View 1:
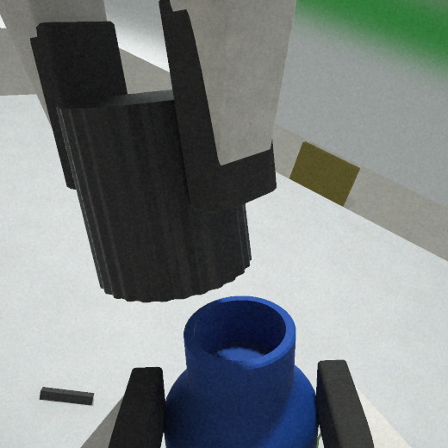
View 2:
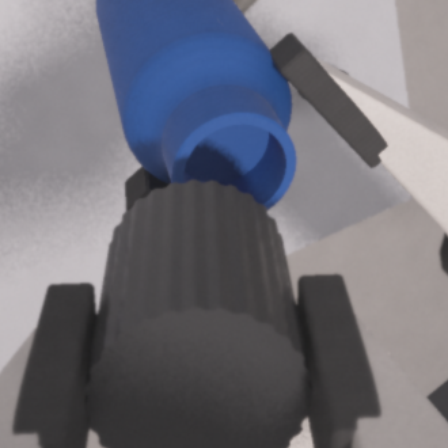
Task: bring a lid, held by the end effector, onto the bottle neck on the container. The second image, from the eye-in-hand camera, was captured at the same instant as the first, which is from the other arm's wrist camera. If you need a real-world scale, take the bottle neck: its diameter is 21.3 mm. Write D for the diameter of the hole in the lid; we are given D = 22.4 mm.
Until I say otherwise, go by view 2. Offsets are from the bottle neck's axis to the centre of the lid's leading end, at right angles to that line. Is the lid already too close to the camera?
No

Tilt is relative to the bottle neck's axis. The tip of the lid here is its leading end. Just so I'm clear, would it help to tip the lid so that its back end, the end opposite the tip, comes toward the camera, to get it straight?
No

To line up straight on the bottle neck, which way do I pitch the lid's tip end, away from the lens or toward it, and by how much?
Toward the lens, 6.0°

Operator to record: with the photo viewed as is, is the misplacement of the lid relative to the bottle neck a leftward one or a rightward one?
Leftward

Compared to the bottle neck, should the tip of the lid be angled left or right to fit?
Left.

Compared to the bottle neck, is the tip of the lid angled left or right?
Right.
